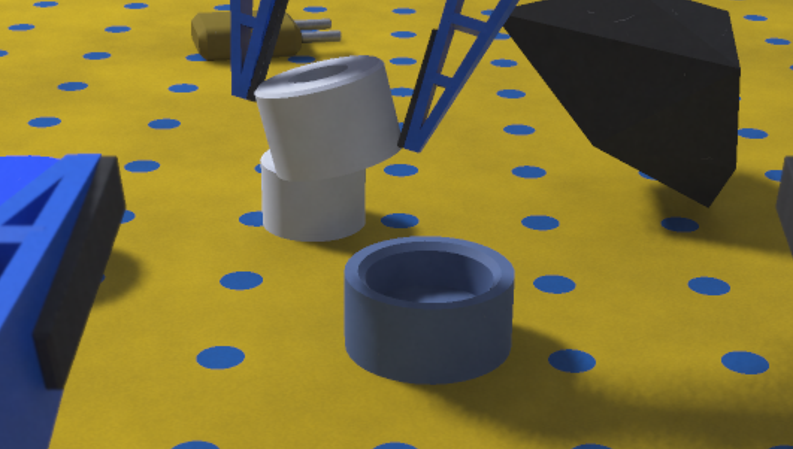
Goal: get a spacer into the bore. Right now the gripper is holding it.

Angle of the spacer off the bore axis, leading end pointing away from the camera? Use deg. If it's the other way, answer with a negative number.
-5
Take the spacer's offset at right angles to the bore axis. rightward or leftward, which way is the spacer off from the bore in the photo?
leftward
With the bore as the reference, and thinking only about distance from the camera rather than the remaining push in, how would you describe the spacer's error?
Further from the camera than the target
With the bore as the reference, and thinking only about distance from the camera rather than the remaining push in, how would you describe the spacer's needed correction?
Closer to the camera
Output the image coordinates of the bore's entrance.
x=429, y=270
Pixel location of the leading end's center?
x=339, y=158
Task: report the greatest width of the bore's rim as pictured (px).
128 px
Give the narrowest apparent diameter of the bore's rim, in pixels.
55 px
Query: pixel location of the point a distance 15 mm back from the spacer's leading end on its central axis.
x=323, y=93
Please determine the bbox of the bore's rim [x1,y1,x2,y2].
[365, 244, 493, 299]
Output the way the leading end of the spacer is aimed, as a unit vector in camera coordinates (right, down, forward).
[0.21, 0.92, 0.32]
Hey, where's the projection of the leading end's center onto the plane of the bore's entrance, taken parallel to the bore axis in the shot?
x=340, y=263
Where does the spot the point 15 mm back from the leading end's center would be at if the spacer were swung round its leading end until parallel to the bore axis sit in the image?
x=339, y=93
